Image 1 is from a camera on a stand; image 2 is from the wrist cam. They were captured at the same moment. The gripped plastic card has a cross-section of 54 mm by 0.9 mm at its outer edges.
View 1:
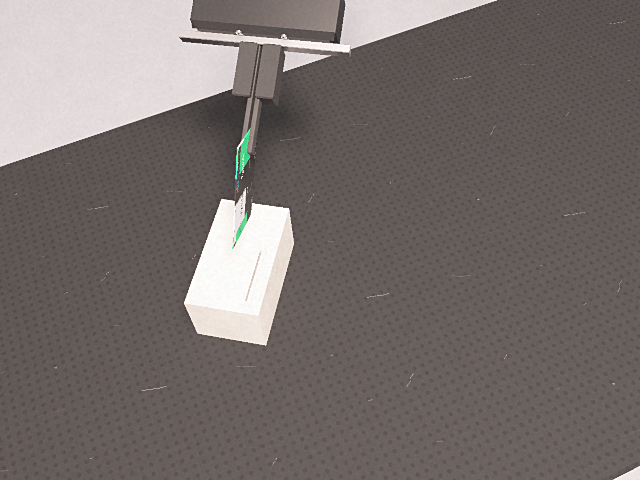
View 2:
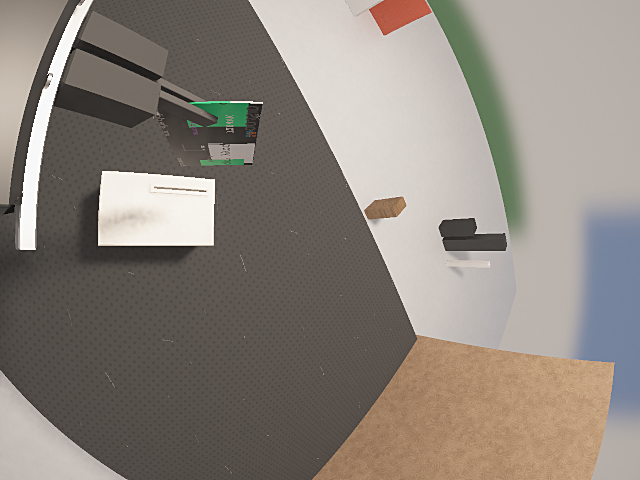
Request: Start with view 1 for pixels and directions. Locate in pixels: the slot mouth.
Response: (253,274)
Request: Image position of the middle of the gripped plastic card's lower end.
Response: (242,231)
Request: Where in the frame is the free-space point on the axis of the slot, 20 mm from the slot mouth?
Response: (250,263)
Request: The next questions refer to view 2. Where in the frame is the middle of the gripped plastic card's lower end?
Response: (216,164)
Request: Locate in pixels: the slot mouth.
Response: (180,189)
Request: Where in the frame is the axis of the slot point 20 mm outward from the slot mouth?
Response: (185,185)
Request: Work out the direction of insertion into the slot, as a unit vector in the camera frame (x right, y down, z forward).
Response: [-0.64, 0.02, 0.77]
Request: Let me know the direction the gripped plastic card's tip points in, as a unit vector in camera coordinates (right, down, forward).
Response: [-0.27, 0.09, 0.96]
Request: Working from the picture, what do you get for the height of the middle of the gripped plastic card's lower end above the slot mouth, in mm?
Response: 83.9 mm
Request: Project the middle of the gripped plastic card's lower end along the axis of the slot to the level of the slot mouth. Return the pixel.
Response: (189,185)
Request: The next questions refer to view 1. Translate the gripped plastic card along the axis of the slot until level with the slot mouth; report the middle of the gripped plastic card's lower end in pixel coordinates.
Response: (255,283)
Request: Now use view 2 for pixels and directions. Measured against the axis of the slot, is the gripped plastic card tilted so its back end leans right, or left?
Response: left
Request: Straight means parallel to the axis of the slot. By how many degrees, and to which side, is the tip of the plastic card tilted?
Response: 23.7° to the right
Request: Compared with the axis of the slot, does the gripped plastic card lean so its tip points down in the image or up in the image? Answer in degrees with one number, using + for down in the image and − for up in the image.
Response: 4.2
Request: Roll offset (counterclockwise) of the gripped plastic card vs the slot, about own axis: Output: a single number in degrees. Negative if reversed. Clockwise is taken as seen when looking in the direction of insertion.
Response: 1.0
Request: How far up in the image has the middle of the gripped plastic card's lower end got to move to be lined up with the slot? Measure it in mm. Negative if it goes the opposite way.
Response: -4.4
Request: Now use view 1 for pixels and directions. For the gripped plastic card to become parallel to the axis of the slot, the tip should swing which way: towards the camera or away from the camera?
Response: away
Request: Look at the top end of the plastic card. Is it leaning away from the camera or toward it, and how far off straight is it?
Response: Away from the camera, 19.5 degrees
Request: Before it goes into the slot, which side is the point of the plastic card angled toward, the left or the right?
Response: It's angled toward the left.
